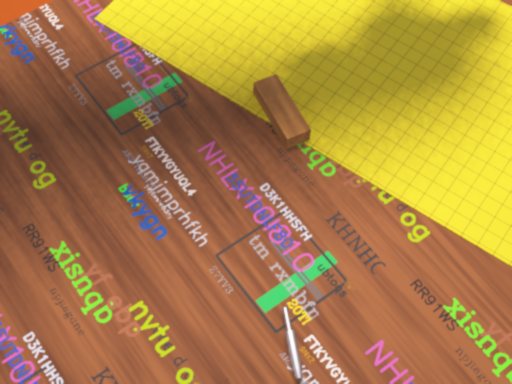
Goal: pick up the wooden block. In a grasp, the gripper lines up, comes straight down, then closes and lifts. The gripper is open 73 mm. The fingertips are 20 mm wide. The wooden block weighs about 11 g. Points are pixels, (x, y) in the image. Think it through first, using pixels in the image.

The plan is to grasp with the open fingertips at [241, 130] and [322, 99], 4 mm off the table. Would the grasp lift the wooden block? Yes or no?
Way in: clear.
The fingers overlap it by 10 mm from their tips.
Width at the pads: 20 mm
Once gripped, the pads press on it head-on.
Weight: about 11 g
Center of mass: [281, 110], 1 mm horizontally from the middle of where it's gripped
The pads can hold that.
Answer: Yes
